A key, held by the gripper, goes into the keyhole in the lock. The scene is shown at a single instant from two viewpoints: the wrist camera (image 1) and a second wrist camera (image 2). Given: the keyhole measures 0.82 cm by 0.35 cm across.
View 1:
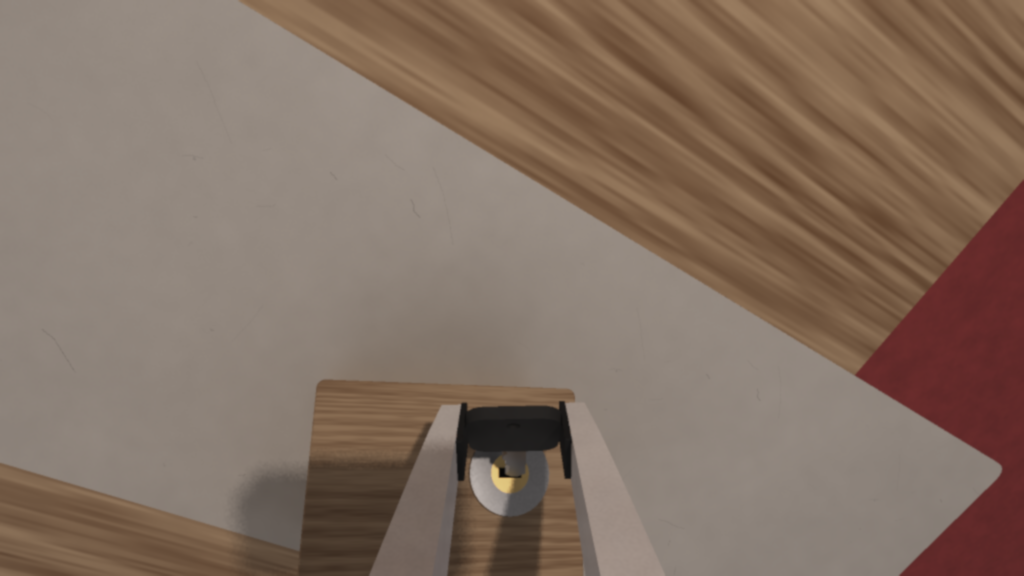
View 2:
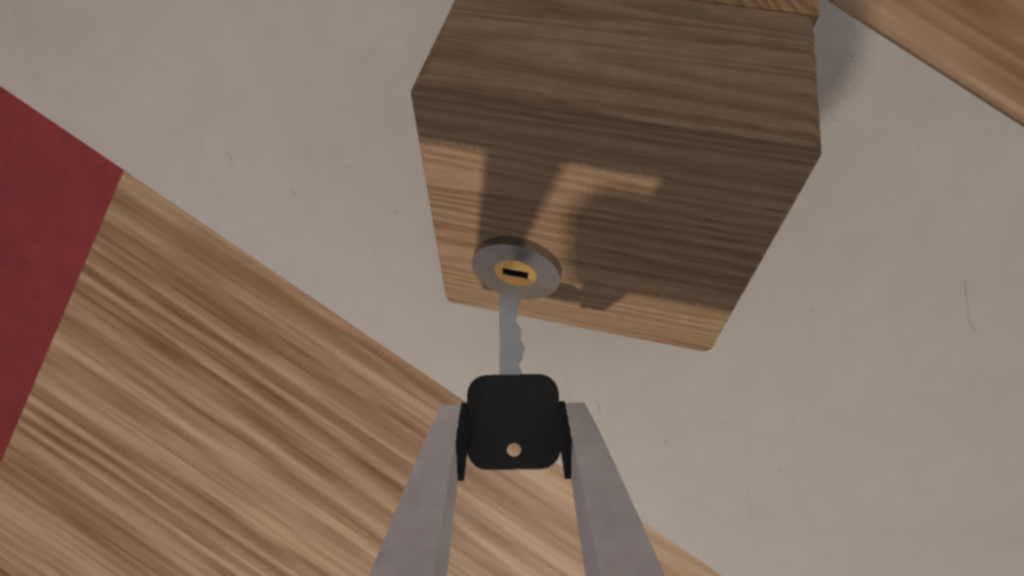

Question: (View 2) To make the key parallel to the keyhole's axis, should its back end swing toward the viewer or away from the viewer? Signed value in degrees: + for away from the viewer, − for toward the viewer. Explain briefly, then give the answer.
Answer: If it were straight, the key would be seen about 58° from end-on
It's seen about 69° from end-on
Its back end leans 69 - 58 = 11° away from the viewer, so its tip points toward the viewer
Answer: -11
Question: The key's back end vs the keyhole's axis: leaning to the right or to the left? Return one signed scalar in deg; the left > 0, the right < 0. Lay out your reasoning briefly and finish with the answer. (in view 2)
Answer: Tip at (511, 288)
50 mm back along its center line: (514, 458)
If it were straight, that would be at (468, 444)
The difference has a component of 49.0 px to the right
At about 3.73 px/mm, that's 49.0 / 3.73 = 13.1 mm
Its back end leans asin(13.1 / 50) = 15° that way, so its tip points to the left
Answer: -15
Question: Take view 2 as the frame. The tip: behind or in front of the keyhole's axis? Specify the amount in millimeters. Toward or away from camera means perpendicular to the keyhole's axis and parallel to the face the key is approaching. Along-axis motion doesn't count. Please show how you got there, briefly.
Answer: View 2: tip at (511, 288), keyhole at (515, 273)
View 1: tip at (514, 472), keyhole at (510, 472)
Let g be the gap along the axis, d the offset away from view 2's camera, and s the offset to the right in view 2
s ≈ 0.0 mm
In view 2 it looks 4.9 mm out along the axis: 0.83 g + 0.56 d = 4.9
In view 1 it looks 0.3 mm across the axis (down is positive): -0.89 d - 0.45 s = 0.3
Solving: g = 6.1 mm, d = -0.3 mm
Answer: 0.3 mm in front
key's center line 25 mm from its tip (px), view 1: (513, 447)
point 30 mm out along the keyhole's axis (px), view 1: (533, 465)
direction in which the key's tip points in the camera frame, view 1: [0.01, 0.55, 0.84]
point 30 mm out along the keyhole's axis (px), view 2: (492, 357)
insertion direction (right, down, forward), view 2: [0.22, -0.81, 0.54]
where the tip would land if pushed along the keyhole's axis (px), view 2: (515, 272)
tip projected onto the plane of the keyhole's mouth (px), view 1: (510, 473)
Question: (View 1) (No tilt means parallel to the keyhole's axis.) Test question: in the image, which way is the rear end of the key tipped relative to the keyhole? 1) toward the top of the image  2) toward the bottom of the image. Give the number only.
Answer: 1
